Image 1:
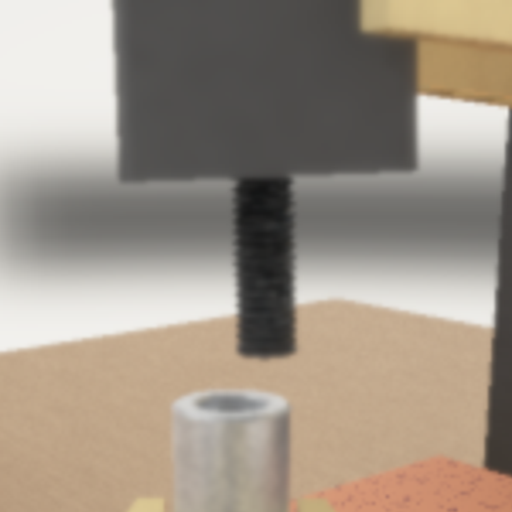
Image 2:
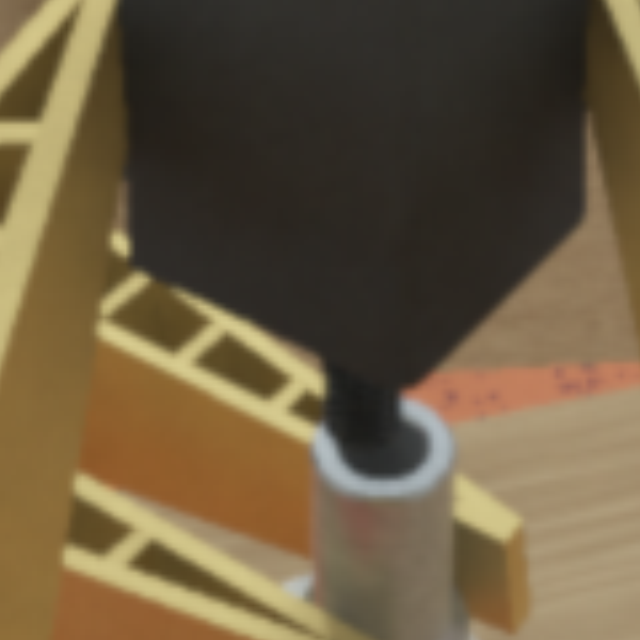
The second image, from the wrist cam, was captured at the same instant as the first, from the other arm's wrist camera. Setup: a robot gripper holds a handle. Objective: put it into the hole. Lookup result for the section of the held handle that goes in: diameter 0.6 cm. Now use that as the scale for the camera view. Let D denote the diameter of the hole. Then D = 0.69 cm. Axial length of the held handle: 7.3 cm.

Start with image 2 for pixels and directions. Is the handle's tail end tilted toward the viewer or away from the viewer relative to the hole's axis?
Away
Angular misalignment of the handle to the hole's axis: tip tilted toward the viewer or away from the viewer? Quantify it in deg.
2° toward
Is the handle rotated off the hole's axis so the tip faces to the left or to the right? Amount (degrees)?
0°
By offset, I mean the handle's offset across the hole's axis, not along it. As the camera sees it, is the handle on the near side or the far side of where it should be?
the near side
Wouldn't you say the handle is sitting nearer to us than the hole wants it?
Yes
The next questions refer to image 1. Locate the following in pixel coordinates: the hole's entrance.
[231, 402]
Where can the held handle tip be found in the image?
[266, 352]
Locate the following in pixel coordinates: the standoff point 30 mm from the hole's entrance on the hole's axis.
[231, 68]
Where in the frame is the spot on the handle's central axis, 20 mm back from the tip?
[261, 131]
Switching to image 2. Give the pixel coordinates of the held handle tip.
[362, 425]
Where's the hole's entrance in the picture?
[383, 444]
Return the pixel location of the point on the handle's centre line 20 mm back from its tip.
[359, 200]
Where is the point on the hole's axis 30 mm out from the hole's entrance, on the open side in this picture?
[385, 120]
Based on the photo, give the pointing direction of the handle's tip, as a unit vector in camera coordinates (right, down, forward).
[0.01, 0.91, 0.41]
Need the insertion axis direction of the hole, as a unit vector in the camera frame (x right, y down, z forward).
[0.01, 0.89, 0.45]
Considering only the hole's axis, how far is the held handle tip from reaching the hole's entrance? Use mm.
4.7 mm
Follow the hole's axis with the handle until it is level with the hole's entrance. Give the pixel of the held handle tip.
[362, 472]
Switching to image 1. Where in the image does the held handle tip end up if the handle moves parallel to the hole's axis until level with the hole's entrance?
[266, 401]
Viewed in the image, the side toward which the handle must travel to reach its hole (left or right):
Left
